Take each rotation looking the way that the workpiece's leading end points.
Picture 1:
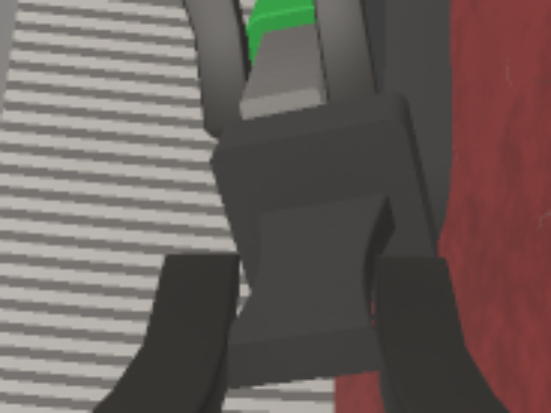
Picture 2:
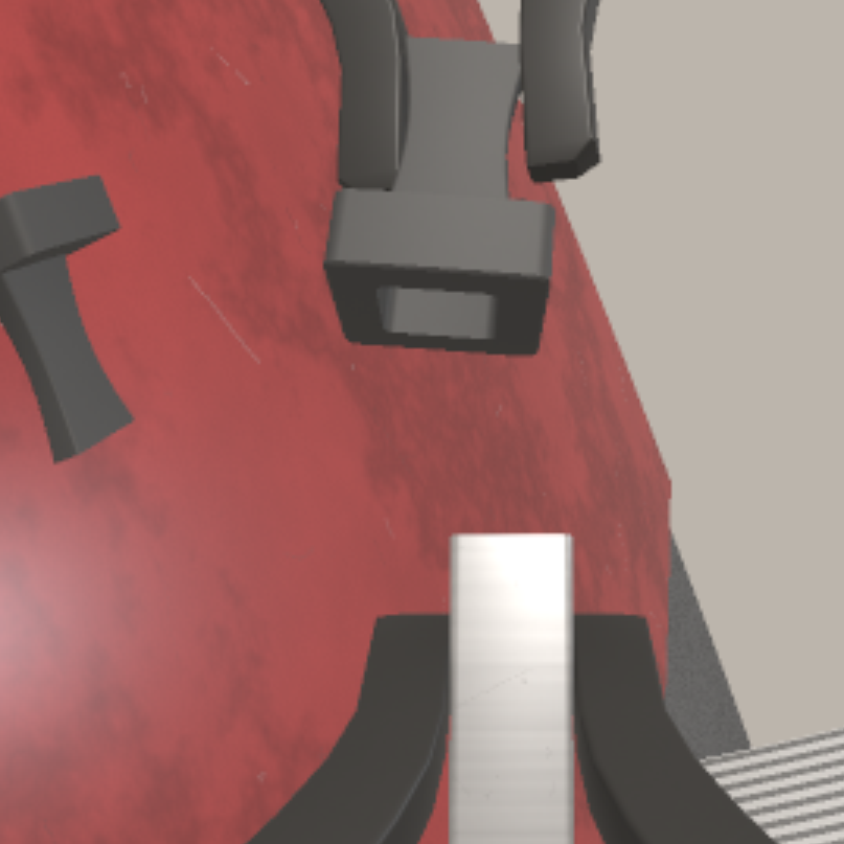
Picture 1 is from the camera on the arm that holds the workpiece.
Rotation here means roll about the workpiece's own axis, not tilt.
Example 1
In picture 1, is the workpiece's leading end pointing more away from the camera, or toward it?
away

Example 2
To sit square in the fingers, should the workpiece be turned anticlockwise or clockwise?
clockwise

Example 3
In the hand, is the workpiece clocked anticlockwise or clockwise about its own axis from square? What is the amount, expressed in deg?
15 degrees anticlockwise
